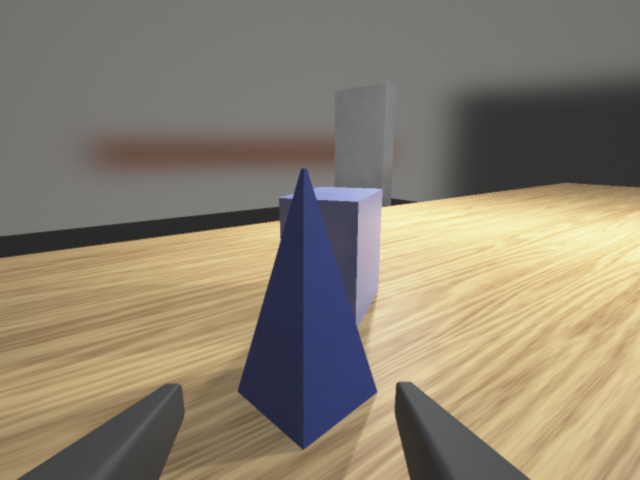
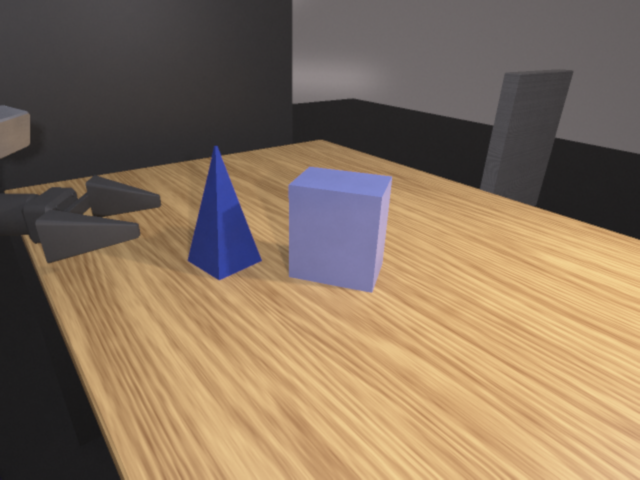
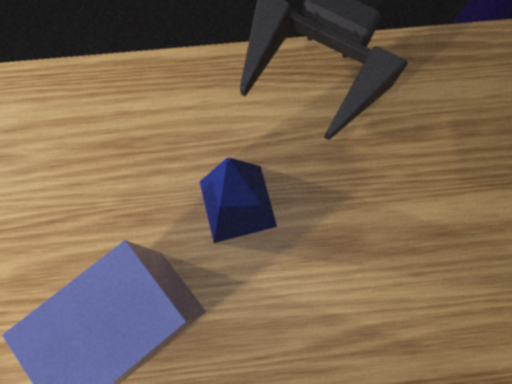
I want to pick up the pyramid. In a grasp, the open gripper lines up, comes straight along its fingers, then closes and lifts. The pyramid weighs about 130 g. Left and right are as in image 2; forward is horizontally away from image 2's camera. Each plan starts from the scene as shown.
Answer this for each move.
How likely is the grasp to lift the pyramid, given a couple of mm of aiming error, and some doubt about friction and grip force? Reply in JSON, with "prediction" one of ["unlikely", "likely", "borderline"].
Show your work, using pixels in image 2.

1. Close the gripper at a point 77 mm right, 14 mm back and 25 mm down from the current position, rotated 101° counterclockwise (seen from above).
Open fingertips: (188, 248) and (259, 241)
Their height above the table: 28 mm
Way in: clear.
The fingers overlap it by 16 mm from their tips.
They meet a corner or a slope.
That's too steep for friction to hold.
Answer: {"prediction": "unlikely"}

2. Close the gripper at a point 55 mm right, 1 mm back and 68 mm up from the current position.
Open fingertips: (204, 141) and (190, 160)
Their height above the table: 122 mm
Way in: clear.
Between the pads: nothing. They close 12 mm short of it.
Answer: {"prediction": "unlikely"}
